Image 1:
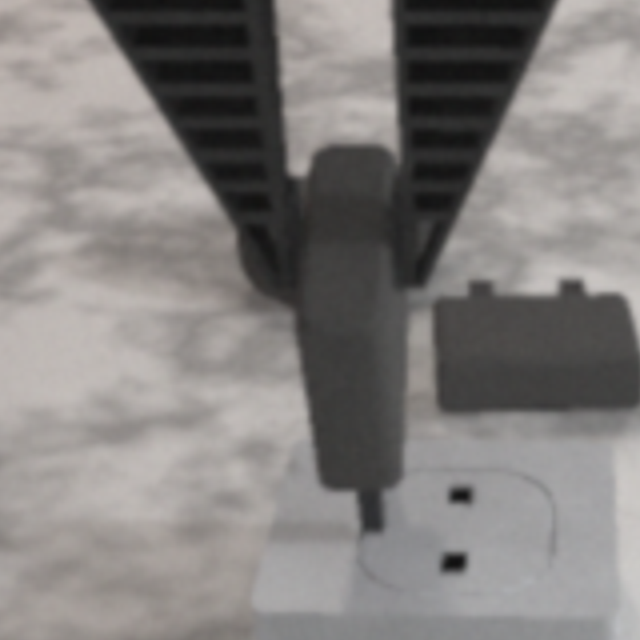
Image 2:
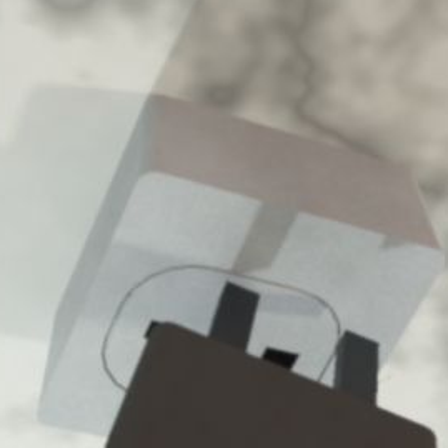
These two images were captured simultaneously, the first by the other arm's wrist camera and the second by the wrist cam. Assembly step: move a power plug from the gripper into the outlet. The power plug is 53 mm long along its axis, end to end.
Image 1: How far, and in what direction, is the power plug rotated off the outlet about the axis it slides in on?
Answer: 2 degrees counterclockwise

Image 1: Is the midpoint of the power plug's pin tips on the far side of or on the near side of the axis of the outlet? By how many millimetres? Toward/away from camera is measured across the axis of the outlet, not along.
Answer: Far side, 9 mm

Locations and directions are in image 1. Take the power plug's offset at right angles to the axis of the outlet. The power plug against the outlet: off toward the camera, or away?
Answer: away

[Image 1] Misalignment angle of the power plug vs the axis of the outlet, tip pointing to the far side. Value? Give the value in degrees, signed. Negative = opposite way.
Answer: 15

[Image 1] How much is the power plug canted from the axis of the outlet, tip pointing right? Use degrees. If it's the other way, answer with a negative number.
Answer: 3

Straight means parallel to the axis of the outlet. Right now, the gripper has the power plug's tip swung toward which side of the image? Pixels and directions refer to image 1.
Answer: Right
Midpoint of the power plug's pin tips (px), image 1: (376, 477)
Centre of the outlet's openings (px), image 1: (457, 527)
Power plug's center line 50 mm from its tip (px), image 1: (347, 244)
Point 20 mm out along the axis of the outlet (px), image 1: (455, 425)
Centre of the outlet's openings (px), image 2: (223, 346)
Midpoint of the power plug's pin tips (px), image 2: (299, 318)
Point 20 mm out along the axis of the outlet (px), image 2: (227, 446)
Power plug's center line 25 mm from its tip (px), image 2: (279, 434)
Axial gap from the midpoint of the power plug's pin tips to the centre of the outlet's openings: 5 mm
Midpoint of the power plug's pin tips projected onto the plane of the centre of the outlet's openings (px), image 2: (296, 297)
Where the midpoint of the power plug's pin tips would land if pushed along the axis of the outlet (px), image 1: (377, 501)
